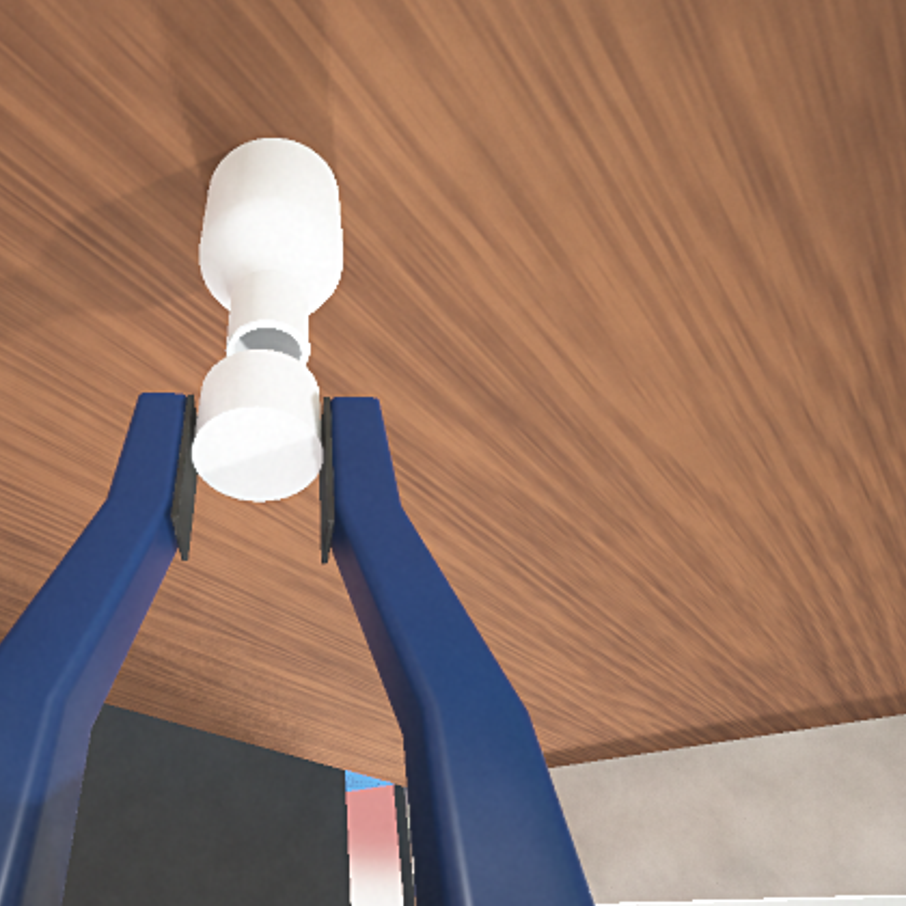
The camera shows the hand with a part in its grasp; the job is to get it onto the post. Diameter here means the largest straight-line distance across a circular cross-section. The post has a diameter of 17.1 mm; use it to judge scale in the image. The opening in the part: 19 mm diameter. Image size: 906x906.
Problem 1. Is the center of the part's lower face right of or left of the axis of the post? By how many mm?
1.0 mm left
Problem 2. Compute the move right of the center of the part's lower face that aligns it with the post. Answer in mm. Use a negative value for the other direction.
+1.0
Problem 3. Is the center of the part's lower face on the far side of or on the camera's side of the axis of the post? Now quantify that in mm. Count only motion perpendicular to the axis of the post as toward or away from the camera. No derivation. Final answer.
1.5 mm to the far side
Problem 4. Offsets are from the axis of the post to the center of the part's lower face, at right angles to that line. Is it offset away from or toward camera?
Away
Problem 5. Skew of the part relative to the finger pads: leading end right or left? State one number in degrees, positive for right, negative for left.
-1
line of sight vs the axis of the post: 44 degrees
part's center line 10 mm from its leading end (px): (258, 431)
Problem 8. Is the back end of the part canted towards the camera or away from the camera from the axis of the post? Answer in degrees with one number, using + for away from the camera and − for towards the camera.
-9
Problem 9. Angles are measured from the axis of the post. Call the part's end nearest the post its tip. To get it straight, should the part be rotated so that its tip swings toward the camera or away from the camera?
Toward the camera
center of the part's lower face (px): (260, 397)
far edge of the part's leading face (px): (258, 440)
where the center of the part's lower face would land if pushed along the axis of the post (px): (262, 358)
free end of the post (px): (267, 353)
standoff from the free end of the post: 10.9 mm
